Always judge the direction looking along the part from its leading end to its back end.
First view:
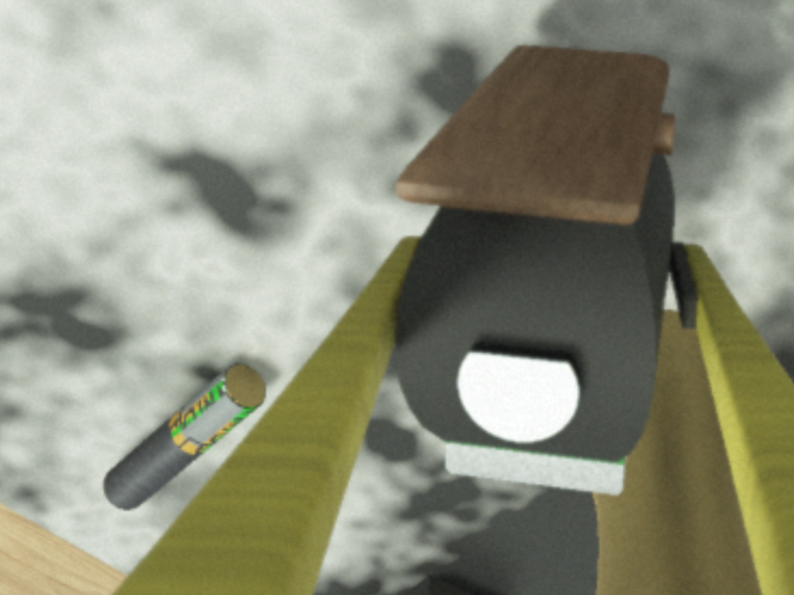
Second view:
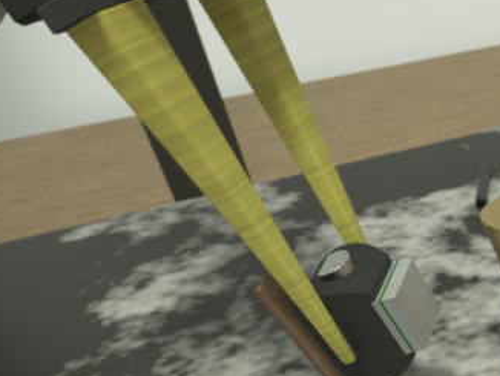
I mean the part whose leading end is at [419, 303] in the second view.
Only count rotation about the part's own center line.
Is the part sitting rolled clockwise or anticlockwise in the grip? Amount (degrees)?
Anticlockwise, 9°
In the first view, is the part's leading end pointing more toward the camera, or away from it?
Away
